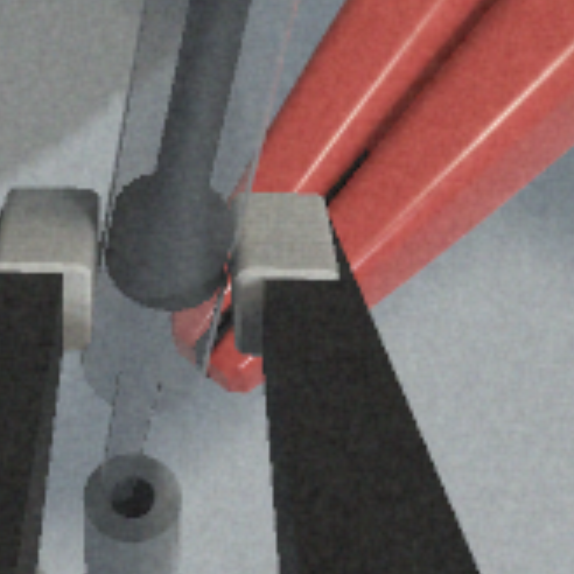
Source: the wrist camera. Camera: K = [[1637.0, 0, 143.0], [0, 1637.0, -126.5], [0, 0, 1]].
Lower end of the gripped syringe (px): [116, 486]
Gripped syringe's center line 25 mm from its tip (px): [149, 330]
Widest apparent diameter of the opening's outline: 46 px
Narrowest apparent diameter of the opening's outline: 41 px
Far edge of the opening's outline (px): [132, 476]
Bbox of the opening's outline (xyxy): [109, 476, 155, 518]
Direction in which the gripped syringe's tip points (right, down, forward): [-0.13, 0.80, 0.59]
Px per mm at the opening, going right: 9.7
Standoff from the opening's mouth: 1.9 mm
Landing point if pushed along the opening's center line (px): [116, 497]
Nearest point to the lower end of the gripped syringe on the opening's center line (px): [132, 486]
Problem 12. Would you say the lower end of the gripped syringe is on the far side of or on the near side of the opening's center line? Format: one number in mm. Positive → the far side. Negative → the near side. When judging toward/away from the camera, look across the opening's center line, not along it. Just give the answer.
-0.1
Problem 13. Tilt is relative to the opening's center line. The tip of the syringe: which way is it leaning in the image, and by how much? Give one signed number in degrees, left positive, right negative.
7.3°
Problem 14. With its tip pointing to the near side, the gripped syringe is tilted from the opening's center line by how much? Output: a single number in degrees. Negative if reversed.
0.2
